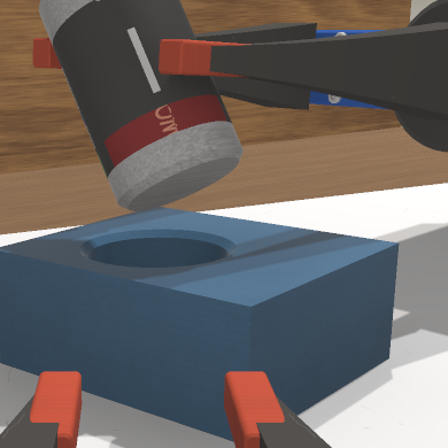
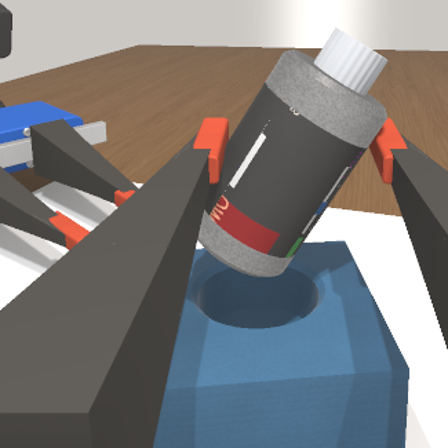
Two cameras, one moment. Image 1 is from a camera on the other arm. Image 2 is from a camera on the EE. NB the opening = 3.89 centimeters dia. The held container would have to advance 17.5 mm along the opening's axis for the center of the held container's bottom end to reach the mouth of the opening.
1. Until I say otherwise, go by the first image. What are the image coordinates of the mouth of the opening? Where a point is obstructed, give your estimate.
(157, 246)
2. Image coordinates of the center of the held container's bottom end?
(183, 185)
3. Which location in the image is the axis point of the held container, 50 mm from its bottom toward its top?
(112, 15)
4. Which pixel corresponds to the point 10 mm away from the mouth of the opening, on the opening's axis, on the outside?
(157, 210)
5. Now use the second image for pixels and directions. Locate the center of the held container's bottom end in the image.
(233, 241)
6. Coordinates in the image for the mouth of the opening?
(258, 287)
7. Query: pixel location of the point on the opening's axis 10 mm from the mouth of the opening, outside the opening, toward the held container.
(258, 259)
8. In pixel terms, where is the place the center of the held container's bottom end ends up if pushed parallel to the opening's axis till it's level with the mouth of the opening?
(234, 292)
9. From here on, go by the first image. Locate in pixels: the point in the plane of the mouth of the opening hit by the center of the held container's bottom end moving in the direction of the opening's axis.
(183, 249)
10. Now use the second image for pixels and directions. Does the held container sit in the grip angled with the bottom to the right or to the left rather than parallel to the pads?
left
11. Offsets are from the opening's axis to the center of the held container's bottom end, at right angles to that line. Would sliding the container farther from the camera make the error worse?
No
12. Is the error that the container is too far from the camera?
No
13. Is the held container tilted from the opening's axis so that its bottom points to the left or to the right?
left
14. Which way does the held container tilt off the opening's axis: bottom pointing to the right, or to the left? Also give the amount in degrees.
left, 31.8°
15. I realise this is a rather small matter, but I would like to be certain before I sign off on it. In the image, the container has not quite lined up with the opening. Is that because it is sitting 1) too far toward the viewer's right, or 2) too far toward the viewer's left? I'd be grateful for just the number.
2
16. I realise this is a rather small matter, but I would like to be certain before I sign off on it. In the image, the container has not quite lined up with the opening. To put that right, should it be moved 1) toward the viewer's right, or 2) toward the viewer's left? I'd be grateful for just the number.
1
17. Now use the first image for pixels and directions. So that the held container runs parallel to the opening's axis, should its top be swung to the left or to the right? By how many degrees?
right, 22.1°
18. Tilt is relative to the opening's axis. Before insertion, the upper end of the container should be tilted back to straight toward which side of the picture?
Right
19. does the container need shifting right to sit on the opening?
no
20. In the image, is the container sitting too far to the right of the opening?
Yes
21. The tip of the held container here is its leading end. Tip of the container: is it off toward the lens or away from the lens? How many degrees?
Toward the lens, 23.6°
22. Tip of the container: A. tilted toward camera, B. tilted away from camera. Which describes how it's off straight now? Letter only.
A
